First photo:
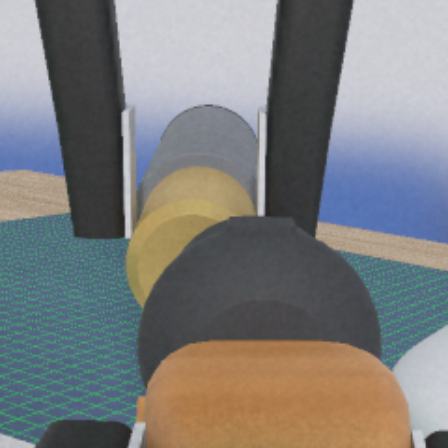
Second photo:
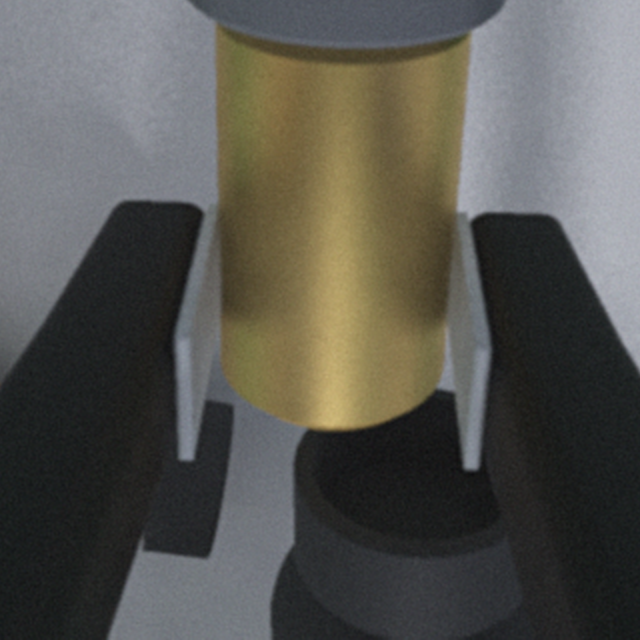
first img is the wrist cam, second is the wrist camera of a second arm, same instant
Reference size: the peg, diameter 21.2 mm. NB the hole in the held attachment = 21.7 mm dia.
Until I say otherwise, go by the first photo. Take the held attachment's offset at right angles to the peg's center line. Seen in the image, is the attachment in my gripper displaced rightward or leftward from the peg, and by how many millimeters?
Rightward, 9.1 mm
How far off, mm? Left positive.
-9.1 mm
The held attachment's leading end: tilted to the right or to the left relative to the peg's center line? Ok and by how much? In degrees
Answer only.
1° left
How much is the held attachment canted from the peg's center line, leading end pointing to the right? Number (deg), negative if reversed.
-1
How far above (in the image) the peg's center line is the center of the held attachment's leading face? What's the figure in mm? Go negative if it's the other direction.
-2.0
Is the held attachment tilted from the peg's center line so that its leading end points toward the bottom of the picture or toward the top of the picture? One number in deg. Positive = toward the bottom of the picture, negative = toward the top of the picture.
0
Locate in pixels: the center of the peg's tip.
(192,269)
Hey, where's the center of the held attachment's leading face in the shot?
(253,302)
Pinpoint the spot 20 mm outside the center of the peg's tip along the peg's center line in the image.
(187,304)
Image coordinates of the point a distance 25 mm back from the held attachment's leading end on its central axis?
(261,356)
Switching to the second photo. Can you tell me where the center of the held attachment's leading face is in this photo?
(419,462)
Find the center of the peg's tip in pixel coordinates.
(332,372)
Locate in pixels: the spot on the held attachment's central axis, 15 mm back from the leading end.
(414,572)
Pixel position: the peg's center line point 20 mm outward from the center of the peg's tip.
(326,531)
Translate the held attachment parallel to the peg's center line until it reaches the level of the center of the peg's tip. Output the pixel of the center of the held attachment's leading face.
(427,364)
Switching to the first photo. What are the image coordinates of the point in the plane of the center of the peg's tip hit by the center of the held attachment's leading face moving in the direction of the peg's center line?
(251,281)
